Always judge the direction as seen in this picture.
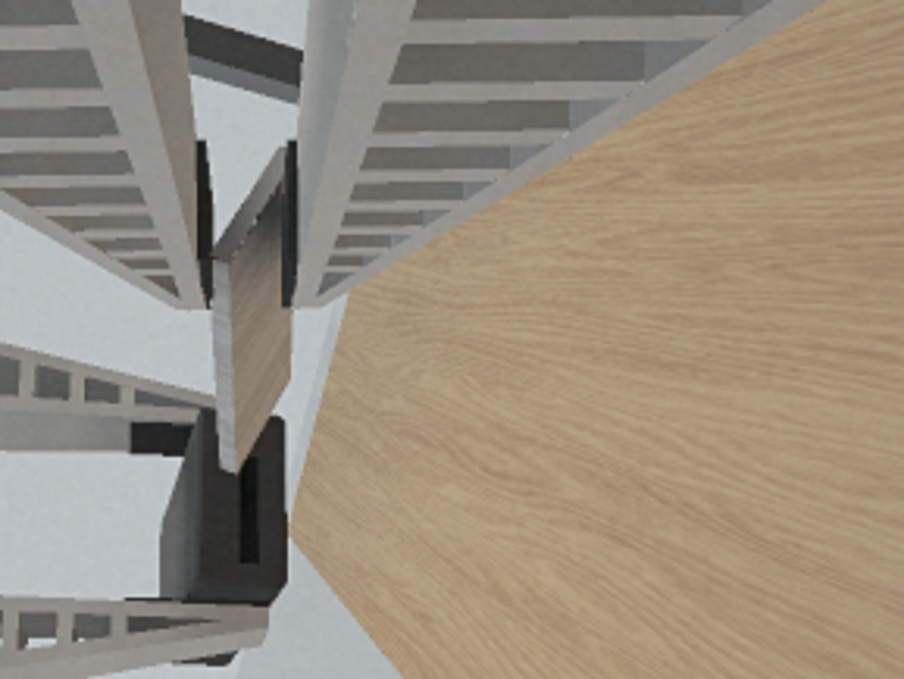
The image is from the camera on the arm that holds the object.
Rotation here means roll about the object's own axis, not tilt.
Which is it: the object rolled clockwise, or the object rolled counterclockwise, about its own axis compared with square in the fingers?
clockwise
